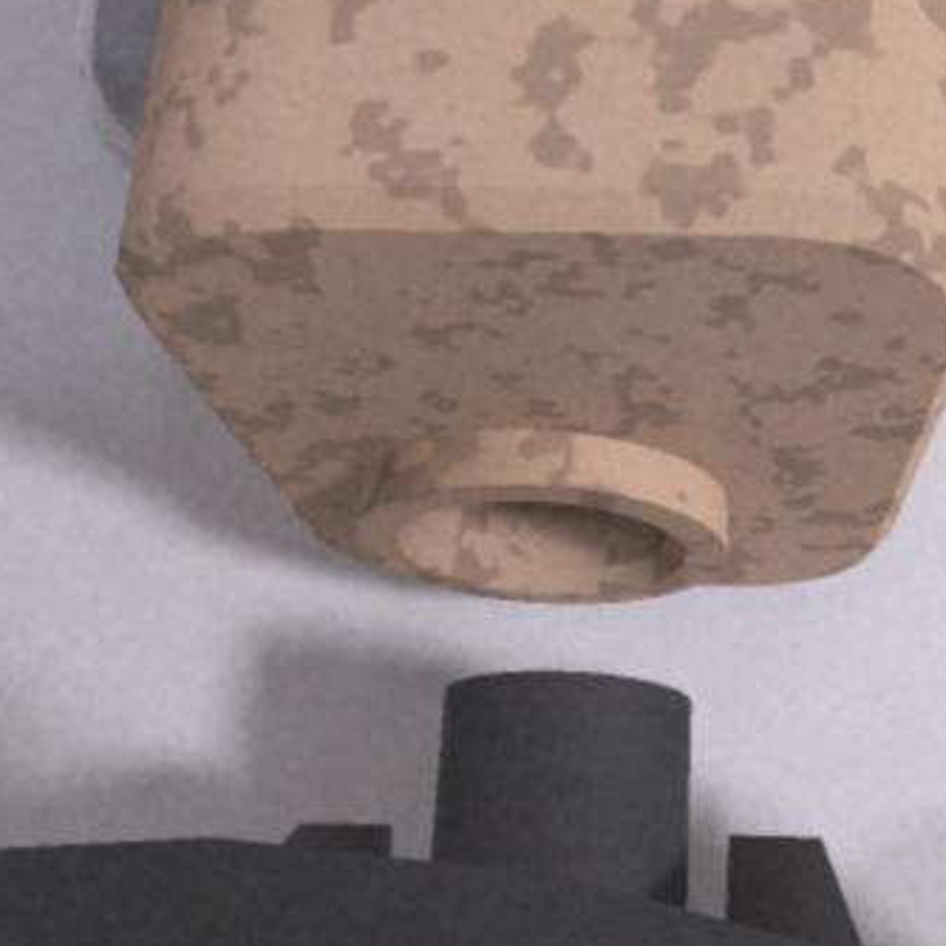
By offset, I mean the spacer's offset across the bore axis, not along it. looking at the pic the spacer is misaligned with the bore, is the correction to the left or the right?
to the left
